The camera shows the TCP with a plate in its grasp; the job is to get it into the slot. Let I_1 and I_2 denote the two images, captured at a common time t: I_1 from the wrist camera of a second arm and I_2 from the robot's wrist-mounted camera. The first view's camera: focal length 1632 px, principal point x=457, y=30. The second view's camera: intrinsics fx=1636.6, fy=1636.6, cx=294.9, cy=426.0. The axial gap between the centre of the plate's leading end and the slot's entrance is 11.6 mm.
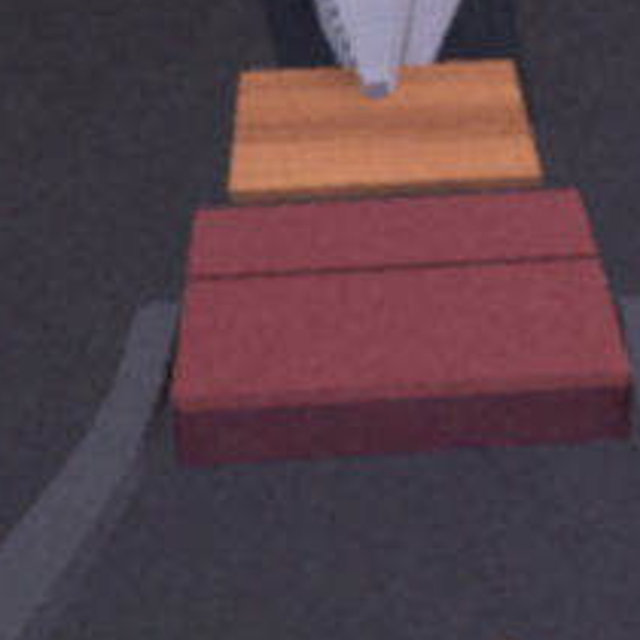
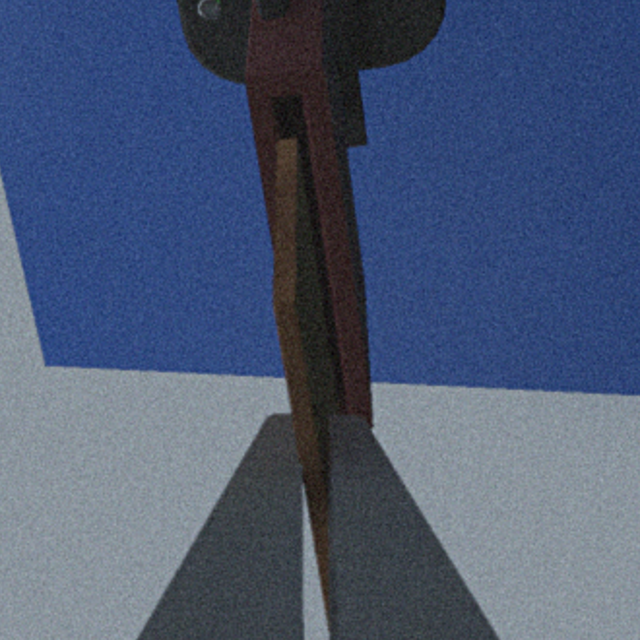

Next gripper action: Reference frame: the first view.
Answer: It's lined up and straight, so push it straight in.
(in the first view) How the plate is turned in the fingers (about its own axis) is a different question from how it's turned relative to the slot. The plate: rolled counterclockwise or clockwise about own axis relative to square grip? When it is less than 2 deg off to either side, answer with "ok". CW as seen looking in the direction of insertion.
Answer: counterclockwise
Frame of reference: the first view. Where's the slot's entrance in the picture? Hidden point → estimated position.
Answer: x=389, y=230
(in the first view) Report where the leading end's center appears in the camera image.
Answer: x=386, y=188
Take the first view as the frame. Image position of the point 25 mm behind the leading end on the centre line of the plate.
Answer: x=380, y=112
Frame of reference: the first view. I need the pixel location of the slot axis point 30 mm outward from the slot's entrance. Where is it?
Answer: x=381, y=130
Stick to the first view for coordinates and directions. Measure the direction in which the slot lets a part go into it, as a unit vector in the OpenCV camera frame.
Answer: [0.08, 0.40, -0.91]
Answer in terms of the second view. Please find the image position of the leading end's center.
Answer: x=313, y=307
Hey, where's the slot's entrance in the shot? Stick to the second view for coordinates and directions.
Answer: x=313, y=265
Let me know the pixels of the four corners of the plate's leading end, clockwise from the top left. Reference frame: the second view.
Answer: x=277, y=139, x=296, y=137, x=345, y=456, x=328, y=458
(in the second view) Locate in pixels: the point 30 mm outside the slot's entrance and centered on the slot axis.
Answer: x=313, y=384
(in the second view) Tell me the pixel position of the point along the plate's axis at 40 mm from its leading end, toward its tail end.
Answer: x=315, y=491
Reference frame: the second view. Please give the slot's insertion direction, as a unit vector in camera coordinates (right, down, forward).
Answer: [0.01, -0.54, 0.84]
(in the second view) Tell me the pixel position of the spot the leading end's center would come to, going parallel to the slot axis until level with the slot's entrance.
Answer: x=313, y=265
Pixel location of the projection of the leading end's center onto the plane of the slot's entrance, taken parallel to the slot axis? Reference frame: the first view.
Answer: x=389, y=230
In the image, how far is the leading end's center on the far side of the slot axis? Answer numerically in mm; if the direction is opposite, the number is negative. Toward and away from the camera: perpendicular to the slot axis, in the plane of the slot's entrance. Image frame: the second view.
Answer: 0
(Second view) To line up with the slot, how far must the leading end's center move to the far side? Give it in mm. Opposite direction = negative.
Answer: 0
